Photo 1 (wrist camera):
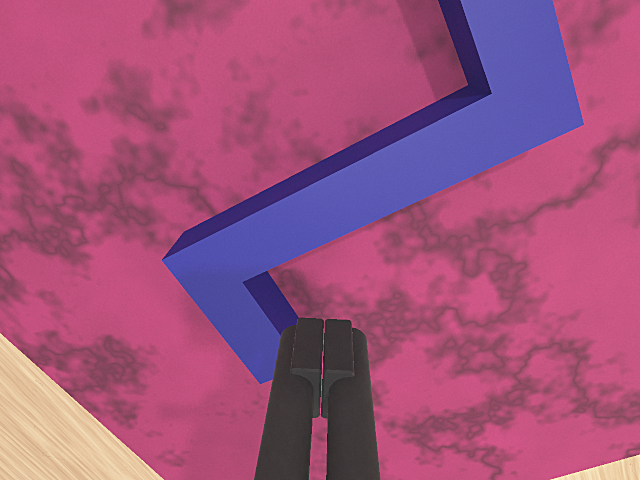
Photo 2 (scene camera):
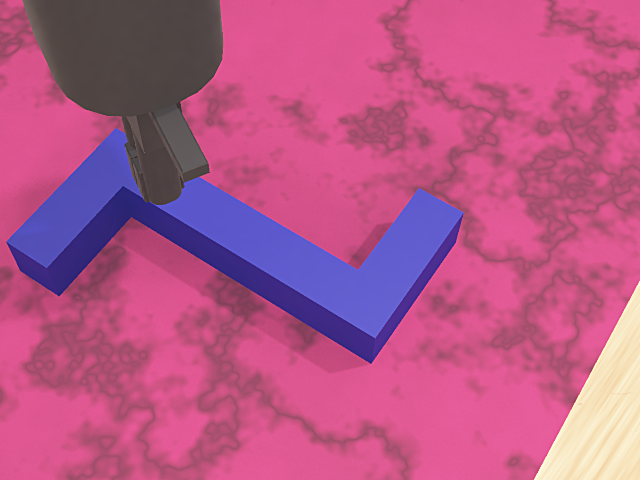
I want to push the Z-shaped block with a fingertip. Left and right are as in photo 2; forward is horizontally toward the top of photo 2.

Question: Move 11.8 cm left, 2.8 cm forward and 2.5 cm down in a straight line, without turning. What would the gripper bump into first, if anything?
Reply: Nothing
